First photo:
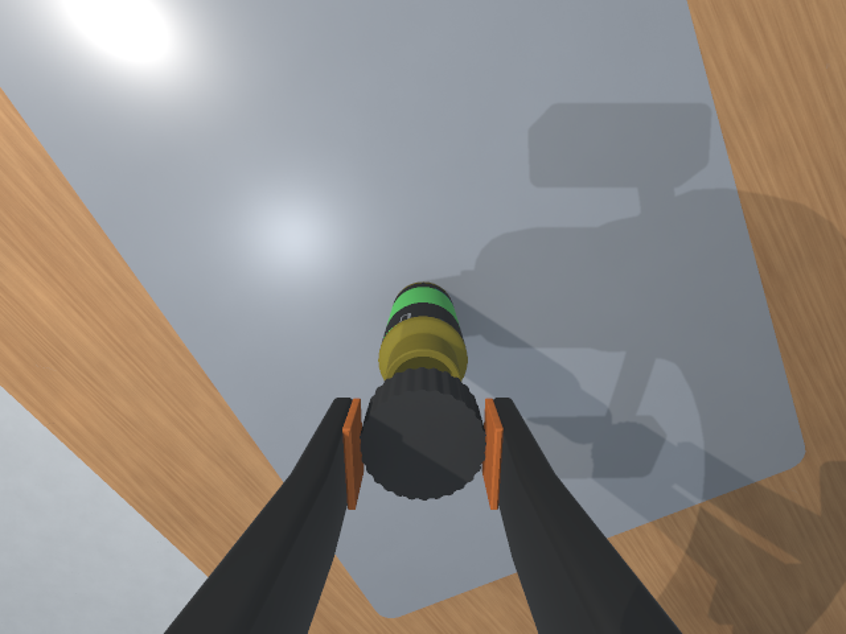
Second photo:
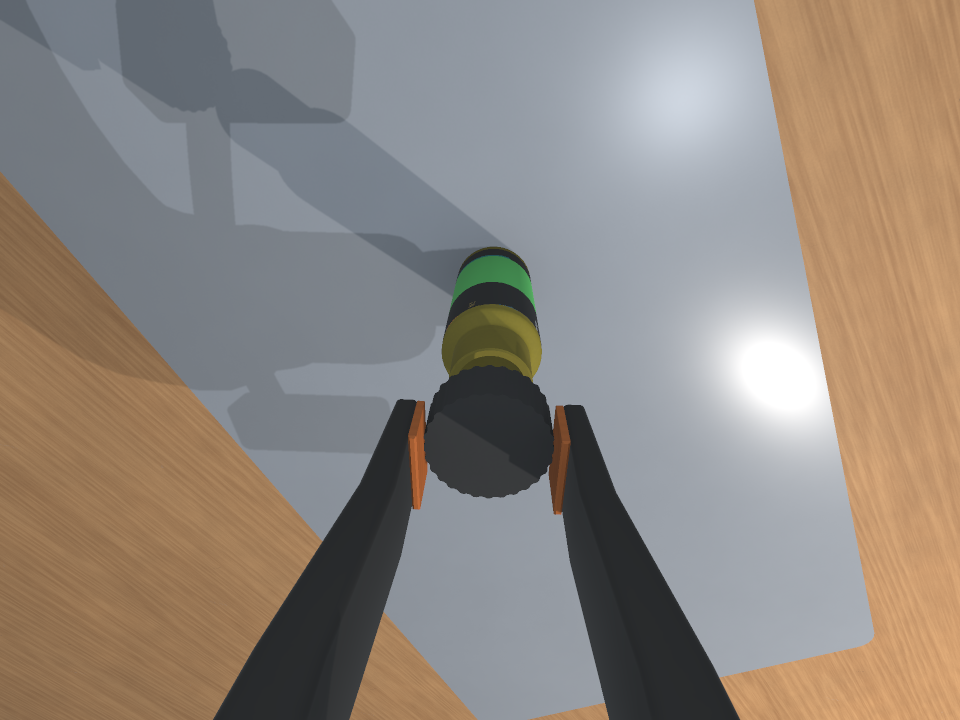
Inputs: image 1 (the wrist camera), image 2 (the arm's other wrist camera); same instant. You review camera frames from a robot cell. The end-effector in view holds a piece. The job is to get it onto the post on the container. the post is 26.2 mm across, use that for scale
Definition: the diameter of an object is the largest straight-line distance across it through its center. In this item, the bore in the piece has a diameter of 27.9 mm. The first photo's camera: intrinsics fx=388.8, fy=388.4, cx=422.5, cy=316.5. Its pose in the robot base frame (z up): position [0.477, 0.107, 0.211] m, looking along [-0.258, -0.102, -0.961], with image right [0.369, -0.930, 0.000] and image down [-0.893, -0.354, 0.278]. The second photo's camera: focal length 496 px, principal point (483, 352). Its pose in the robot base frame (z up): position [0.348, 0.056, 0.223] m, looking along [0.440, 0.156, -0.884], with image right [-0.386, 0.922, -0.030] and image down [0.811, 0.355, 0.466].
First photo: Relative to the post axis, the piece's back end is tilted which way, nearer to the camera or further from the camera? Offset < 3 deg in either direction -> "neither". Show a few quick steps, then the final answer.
Leading end at (423, 419)
10 mm back along its center line: (423, 439)
If it were straight, that would be at (423, 439)
The difference has a component of 0.0 px further from the camera
At about 3.28 px/mm, that's 0.0 / 3.28 = 0.0 mm
Its back end leans asin(0.0 / 10) = 0° that way
Answer: neither
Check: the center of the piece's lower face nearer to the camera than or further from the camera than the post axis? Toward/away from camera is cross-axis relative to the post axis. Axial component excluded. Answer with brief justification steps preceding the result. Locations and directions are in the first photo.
The first photo: leading end at (423, 419), post at (423, 386)
The second photo: leading end at (489, 417), post at (490, 386)
Let g be the gap along the axis, d the offset away from the first photo's camera, and s the offset to the right in the first photo
s ≈ 0.0 mm
In the first photo it looks 9.5 mm out along the axis: 0.44 g + 0.9 d = 9.5
In the second photo it looks 8.4 mm out along the axis: 0.53 g - 0.85 d = 8.4
Solving: g = 18.4 mm, d = 1.6 mm
Answer: Further
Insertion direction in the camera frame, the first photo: [0.00, -0.28, 0.96]
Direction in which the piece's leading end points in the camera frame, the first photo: [0.00, -0.28, 0.96]
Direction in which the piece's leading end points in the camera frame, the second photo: [0.03, -0.47, 0.88]
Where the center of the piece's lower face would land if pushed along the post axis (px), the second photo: (490, 382)
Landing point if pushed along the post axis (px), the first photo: (423, 390)
